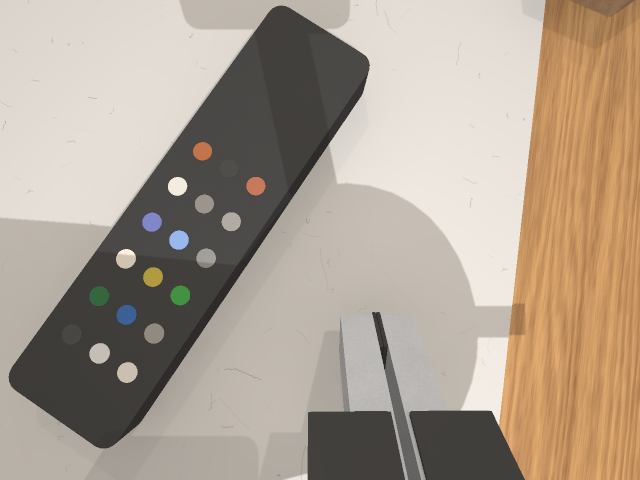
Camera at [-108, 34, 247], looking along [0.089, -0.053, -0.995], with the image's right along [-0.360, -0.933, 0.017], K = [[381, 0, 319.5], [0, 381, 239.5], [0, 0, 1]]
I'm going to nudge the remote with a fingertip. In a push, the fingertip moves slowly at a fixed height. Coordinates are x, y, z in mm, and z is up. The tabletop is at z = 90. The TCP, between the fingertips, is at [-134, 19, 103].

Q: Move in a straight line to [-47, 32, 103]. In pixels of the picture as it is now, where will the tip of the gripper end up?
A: [261, 128]

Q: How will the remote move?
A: It slides, and turns counterclockwise by about 20° (seen from above).

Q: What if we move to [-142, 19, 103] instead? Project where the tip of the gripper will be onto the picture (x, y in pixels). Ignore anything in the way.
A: [383, 350]

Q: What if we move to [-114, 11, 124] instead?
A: [383, 268]
